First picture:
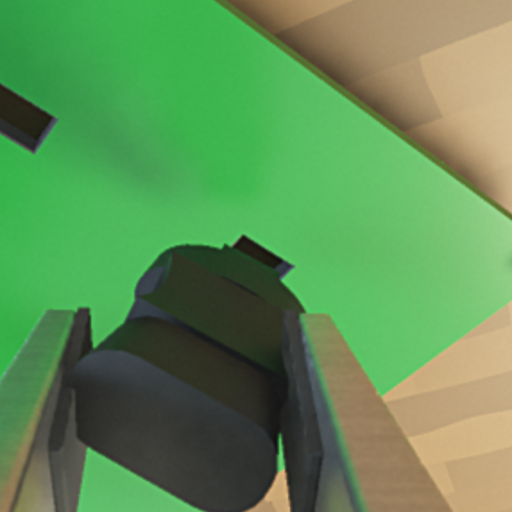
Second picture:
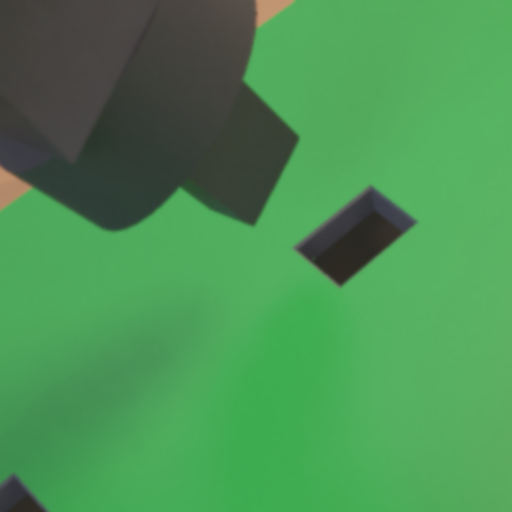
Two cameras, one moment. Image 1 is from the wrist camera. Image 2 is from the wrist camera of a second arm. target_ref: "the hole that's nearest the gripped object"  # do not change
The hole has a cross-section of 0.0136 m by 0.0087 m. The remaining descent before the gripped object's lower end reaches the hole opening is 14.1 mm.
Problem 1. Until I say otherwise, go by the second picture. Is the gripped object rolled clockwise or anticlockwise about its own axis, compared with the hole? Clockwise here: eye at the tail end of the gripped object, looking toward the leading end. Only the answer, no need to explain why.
Anticlockwise

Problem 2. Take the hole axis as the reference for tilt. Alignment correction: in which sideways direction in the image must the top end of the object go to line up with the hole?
Right

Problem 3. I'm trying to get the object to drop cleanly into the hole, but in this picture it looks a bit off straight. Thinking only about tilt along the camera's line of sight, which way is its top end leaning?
Toward the camera

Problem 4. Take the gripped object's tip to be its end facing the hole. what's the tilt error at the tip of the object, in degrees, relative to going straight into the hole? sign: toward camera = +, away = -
-3.3°

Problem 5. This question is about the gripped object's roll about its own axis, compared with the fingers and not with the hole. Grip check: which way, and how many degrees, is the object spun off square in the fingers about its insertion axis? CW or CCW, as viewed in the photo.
CW 25.1°

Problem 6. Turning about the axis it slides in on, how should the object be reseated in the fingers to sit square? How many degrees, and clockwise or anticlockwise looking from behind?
25.1 degrees anticlockwise

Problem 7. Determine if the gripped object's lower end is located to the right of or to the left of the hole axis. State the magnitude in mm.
9.6 mm left

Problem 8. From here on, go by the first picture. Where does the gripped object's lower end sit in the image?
[244, 272]

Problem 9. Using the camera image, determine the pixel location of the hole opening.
[255, 264]

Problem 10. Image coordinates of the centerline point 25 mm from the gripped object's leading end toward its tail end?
[220, 321]

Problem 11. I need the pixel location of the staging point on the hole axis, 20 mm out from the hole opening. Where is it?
[261, 328]

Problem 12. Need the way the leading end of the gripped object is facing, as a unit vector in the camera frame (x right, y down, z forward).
[0.25, -0.33, 0.91]

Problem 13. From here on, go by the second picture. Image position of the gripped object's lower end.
[257, 175]

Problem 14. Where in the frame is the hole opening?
[355, 235]

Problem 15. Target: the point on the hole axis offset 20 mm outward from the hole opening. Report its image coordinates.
[329, 122]

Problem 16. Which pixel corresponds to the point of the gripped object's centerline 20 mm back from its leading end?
[137, 73]

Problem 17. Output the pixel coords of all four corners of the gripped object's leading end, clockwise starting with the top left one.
[259, 126], [299, 140], [255, 226], [215, 210]

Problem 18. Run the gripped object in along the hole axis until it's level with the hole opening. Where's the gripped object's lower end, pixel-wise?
[283, 249]

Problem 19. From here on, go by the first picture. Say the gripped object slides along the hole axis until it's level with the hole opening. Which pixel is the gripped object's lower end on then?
[241, 229]

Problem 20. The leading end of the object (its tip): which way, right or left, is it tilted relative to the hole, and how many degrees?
Right, 9.8°

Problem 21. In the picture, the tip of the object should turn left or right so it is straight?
left
